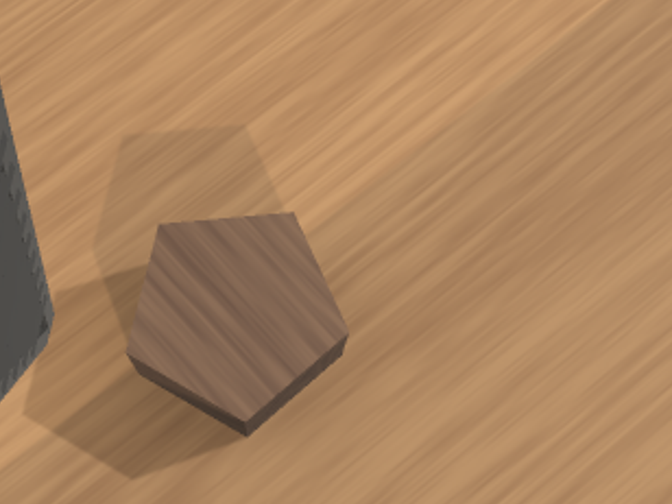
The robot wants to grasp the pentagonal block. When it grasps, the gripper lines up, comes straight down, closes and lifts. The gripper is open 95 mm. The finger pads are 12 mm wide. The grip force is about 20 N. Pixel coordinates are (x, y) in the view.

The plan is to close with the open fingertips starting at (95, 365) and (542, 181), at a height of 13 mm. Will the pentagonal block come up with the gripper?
Yes.
